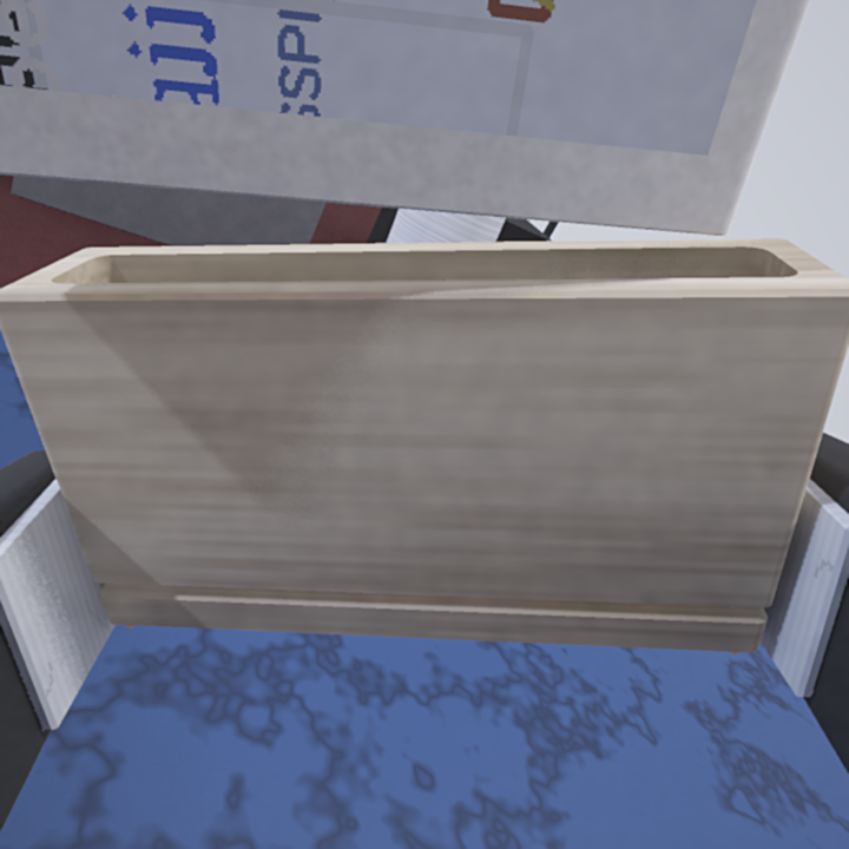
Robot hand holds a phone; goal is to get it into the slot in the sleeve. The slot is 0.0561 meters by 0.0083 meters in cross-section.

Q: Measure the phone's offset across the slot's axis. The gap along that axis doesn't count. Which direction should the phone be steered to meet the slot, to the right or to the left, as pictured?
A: It should be steered to the right.

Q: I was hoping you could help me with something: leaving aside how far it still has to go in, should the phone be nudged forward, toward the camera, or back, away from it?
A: back

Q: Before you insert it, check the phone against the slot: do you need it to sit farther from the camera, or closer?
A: Farther

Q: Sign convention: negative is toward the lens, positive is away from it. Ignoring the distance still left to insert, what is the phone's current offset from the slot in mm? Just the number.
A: -4

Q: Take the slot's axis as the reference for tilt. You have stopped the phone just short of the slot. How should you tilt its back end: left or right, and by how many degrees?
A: Left, 8°

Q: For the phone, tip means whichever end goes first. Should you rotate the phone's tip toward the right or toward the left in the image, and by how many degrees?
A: Toward the right, 8°

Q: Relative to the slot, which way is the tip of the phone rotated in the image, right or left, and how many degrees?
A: Left, 8 degrees

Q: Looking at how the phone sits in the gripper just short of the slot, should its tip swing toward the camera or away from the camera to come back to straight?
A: Its tip should swing 4° toward the camera.

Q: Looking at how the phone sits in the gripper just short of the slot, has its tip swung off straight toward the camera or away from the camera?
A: Its tip has swung 4° away from the camera.
